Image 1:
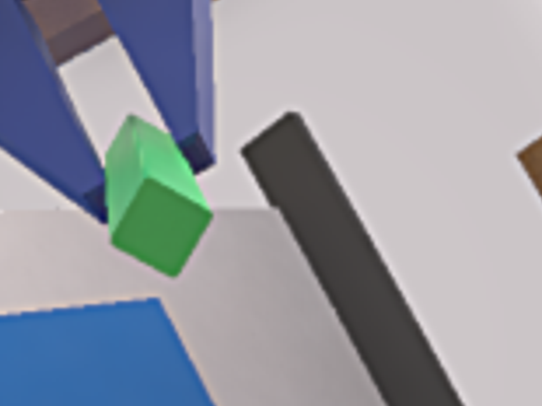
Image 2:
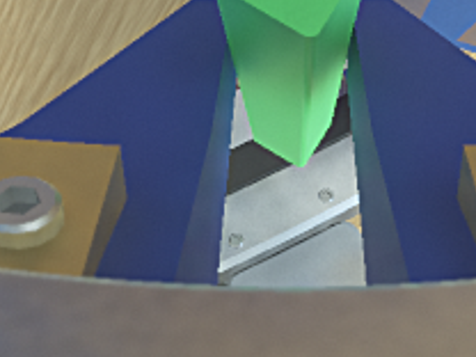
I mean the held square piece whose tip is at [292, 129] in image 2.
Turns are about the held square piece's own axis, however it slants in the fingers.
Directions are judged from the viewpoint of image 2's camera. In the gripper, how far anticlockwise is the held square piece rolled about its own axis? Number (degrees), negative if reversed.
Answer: -31.5
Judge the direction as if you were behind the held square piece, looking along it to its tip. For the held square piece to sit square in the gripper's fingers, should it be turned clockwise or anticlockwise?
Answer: anticlockwise
